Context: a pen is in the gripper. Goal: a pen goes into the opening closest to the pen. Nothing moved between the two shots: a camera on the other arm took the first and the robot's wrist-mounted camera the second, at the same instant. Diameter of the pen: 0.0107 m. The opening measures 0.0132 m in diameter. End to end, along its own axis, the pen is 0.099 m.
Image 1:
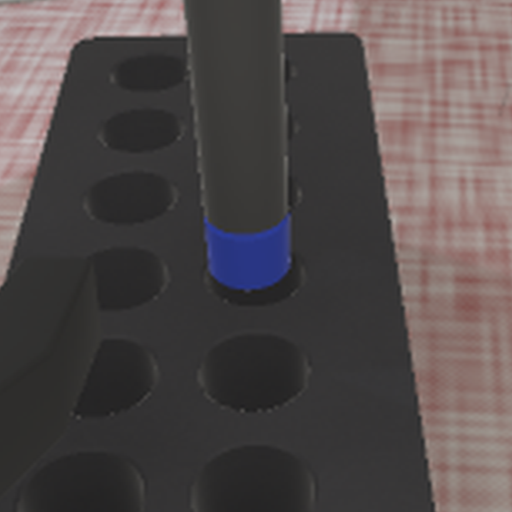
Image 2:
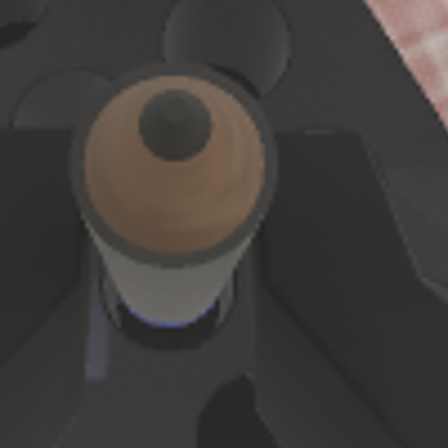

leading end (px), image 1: (250, 268)
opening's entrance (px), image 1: (254, 271)
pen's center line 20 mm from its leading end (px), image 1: (241, 141)
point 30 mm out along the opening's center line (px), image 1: (242, 72)
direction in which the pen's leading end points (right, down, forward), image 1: [0.00, 0.76, 0.65]
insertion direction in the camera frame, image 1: [0.00, 0.76, 0.65]
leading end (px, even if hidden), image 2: (169, 274)
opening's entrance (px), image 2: (168, 284)
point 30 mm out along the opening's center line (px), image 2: (168, 261)
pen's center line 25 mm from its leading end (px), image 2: (170, 255)
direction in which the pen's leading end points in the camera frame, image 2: [0.01, 0.14, 0.99]
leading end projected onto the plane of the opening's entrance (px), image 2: (169, 275)
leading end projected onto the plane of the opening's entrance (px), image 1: (250, 274)
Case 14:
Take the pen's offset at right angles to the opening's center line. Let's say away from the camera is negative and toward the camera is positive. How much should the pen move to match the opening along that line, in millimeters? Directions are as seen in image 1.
-0.7 mm
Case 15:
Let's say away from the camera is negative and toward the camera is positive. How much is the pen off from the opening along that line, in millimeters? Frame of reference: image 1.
+0.7 mm
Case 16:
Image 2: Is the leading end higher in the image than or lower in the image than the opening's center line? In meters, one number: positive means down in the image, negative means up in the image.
-0.0010
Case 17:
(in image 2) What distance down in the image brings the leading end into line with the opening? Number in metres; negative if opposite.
0.0010
